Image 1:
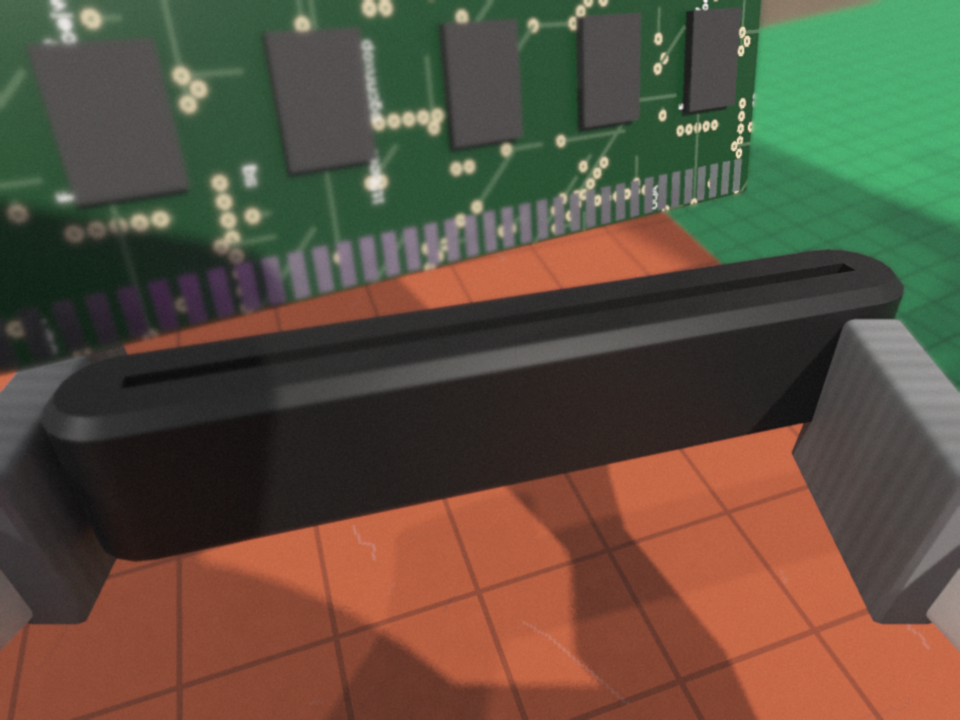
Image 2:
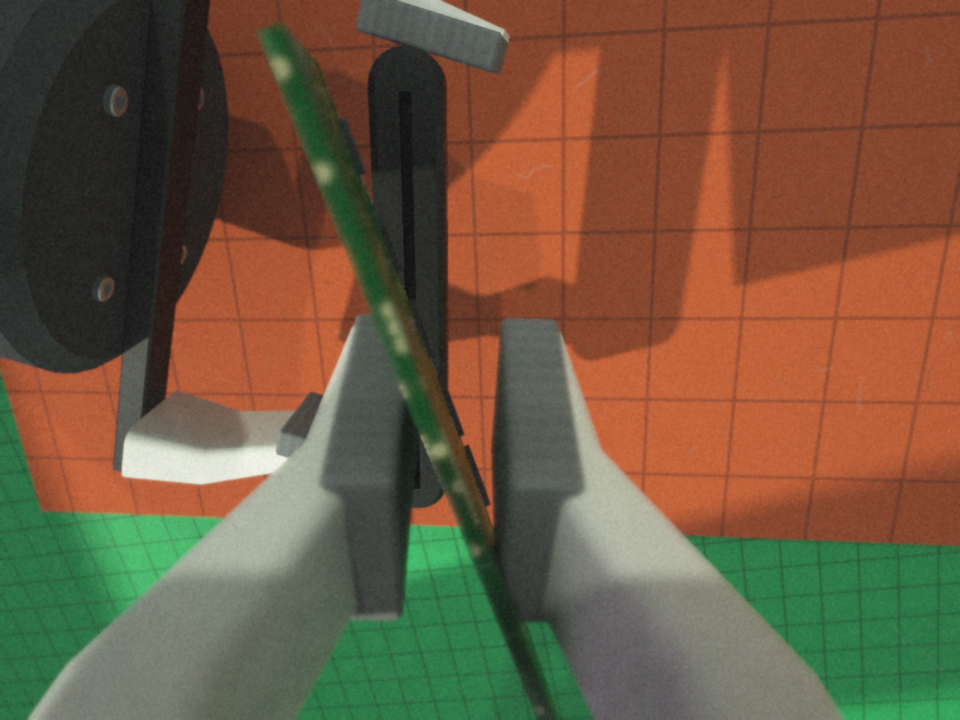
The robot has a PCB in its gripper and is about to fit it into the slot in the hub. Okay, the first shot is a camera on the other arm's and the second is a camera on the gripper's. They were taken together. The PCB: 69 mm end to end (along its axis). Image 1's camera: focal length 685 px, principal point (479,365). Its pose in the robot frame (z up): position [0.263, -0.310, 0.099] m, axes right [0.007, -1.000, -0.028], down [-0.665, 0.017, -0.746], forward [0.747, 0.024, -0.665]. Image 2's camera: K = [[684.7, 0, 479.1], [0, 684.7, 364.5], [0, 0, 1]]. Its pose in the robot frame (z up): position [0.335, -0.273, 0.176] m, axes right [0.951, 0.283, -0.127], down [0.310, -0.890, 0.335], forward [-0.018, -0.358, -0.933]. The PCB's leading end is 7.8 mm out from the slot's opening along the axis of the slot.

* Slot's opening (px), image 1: (527,318)
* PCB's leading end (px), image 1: (471,257)
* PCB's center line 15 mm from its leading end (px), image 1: (456,80)
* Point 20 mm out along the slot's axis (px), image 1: (529,111)
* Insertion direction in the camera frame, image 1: [0.03, 0.84, 0.55]
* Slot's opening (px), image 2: (410,312)
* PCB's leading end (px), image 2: (402,295)
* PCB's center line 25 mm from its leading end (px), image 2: (416,344)
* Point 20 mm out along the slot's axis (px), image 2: (400,351)
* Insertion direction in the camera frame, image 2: [-0.01, -0.38, 0.93]
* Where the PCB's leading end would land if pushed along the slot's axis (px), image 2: (405,282)
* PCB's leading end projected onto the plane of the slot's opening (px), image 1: (474,330)
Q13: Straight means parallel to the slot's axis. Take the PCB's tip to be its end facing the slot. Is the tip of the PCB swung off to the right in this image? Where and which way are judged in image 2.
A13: No.
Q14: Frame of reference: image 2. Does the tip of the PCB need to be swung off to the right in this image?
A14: Yes.
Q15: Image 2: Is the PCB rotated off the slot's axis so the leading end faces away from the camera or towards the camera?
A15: Away
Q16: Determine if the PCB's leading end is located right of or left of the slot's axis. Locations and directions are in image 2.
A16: Left
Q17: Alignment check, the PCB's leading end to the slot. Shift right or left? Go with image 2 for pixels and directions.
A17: Right
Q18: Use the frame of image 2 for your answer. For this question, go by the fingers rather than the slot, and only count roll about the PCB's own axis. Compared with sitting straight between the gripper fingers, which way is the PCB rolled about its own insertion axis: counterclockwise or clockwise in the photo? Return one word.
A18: counterclockwise
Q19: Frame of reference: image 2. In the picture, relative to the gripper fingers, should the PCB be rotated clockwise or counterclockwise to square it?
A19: It should be rotated clockwise.
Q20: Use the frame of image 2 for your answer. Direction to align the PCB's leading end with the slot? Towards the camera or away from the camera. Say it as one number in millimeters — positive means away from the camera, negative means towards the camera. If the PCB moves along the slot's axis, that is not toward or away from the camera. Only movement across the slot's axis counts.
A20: +5.2
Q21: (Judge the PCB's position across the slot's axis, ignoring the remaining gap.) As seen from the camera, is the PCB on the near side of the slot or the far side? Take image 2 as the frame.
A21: near
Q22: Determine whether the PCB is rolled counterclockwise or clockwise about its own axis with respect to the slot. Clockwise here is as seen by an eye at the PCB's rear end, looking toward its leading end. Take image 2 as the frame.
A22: Counterclockwise
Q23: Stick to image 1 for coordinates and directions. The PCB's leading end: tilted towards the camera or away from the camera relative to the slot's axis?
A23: Towards
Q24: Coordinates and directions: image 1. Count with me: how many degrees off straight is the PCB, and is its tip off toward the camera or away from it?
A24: 9 degrees, toward the camera.
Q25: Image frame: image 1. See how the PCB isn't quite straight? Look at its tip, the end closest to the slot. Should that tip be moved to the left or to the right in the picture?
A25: Left
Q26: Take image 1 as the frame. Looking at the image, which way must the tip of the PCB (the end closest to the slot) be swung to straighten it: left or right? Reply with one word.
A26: left
